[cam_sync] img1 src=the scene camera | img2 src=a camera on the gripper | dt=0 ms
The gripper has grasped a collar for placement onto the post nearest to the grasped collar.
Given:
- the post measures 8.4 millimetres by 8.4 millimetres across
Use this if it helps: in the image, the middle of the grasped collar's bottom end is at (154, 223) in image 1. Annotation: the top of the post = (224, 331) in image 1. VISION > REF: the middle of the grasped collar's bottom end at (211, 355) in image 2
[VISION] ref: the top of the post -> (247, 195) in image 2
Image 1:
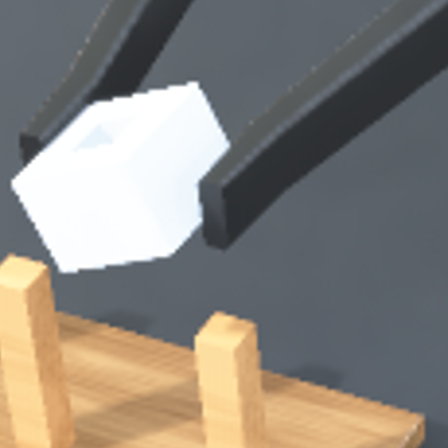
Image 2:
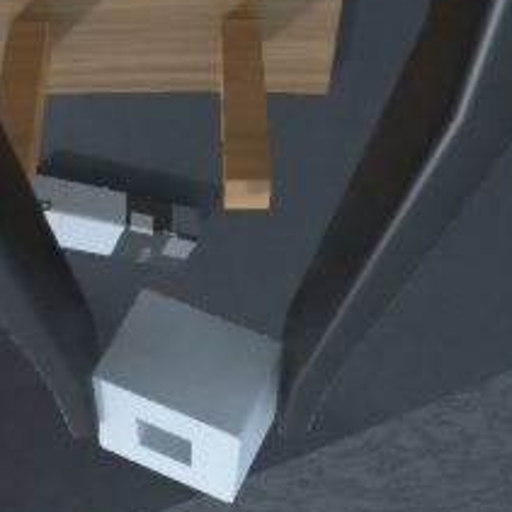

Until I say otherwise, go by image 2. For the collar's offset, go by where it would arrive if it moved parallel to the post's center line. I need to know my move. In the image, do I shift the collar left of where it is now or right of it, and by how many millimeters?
Right of it, 7.2 mm
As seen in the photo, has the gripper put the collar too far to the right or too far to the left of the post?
It has put it too far to the left.
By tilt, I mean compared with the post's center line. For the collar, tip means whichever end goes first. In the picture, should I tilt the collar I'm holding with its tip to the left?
Yes
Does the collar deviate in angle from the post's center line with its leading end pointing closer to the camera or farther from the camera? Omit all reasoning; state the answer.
farther
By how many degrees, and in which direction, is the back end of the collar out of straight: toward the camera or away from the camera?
3°, toward the camera
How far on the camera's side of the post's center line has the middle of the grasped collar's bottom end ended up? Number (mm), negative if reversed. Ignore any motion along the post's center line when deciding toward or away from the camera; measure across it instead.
-7.8
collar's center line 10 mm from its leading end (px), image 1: (128, 176)
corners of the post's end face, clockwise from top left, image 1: (215, 312), (255, 323), (233, 350), (193, 339)
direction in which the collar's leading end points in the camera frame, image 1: [0.40, 0.84, 0.38]
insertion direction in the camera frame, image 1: [0.01, 0.80, 0.60]
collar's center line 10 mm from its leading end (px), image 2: (187, 400)
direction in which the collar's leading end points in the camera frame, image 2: [0.43, -0.80, 0.42]
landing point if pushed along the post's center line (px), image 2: (210, 221)
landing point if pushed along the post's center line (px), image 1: (170, 349)
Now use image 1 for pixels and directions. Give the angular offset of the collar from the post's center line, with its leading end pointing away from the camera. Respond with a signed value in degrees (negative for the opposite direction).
-16
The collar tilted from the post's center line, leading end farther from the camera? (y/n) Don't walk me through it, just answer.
no
